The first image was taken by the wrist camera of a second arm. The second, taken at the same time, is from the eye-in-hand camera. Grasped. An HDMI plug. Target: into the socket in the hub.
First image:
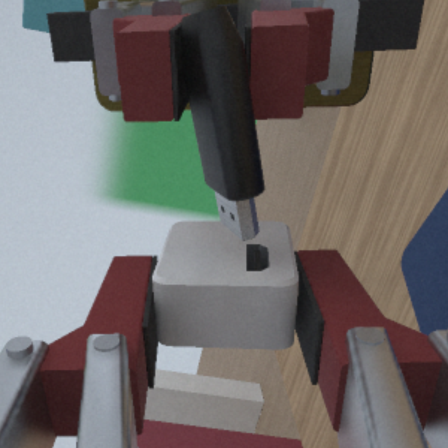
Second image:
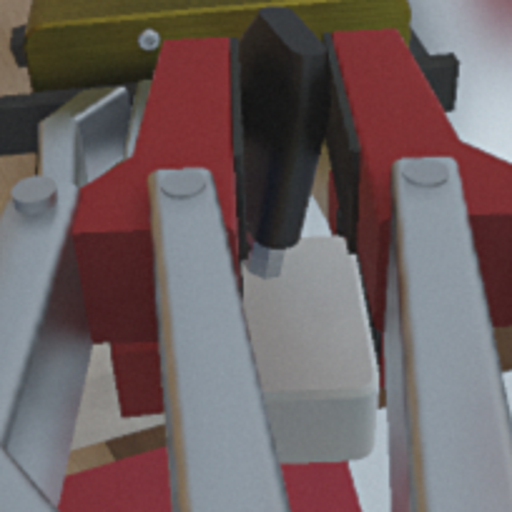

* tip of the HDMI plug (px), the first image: [241, 228]
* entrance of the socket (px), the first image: [257, 257]
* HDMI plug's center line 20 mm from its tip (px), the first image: [224, 133]
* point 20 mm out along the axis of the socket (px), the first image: [260, 165]
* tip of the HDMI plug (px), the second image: [249, 250]
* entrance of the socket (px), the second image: [228, 285]
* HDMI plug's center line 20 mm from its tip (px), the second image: [268, 152]
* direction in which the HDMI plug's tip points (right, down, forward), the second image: [-0.13, 0.82, 0.55]
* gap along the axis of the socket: 6.8 mm
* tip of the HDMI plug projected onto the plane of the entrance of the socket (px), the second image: [250, 280]
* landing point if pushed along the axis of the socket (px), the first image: [240, 258]
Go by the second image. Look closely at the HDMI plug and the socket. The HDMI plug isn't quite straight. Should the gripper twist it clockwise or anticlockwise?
clockwise
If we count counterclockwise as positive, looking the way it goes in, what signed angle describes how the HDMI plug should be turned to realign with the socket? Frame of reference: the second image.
-21°
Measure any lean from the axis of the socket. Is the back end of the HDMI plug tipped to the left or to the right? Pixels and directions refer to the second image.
right
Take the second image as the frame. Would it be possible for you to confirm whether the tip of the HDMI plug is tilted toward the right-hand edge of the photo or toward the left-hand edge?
It is tilted toward the left-hand edge.
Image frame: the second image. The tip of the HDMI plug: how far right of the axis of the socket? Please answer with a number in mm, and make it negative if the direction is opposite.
3.7
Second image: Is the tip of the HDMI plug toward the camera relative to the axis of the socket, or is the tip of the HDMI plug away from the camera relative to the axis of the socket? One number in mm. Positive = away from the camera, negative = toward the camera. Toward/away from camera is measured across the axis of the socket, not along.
0.8
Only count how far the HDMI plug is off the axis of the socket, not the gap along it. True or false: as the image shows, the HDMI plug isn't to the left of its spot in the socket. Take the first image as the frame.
False
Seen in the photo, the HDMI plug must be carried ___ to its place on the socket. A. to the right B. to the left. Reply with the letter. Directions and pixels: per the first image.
A
